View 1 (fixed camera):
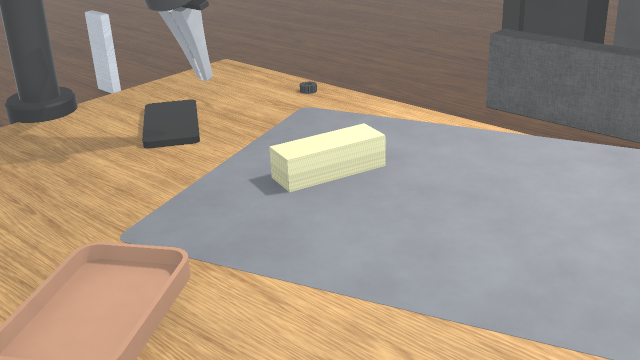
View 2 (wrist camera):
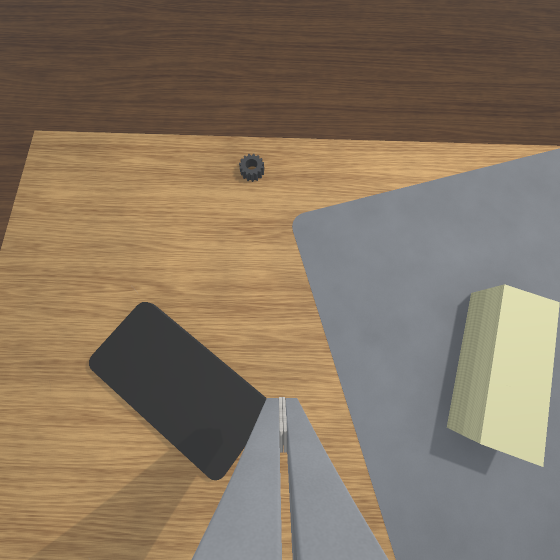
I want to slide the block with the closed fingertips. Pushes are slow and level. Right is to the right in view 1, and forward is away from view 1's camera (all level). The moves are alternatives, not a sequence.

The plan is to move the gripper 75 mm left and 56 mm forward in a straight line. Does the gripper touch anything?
No.

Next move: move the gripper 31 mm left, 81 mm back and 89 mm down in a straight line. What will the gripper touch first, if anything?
The table

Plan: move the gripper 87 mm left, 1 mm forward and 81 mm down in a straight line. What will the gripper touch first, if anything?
The phone

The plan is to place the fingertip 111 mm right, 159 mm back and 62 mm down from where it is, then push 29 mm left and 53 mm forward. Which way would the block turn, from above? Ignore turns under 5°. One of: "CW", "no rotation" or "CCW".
CW

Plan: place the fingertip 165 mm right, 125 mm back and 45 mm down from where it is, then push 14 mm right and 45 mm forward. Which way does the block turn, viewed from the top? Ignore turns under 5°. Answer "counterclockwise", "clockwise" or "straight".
counterclockwise

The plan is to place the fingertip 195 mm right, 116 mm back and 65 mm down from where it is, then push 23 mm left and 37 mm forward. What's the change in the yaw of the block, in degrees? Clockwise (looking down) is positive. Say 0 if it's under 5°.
-26
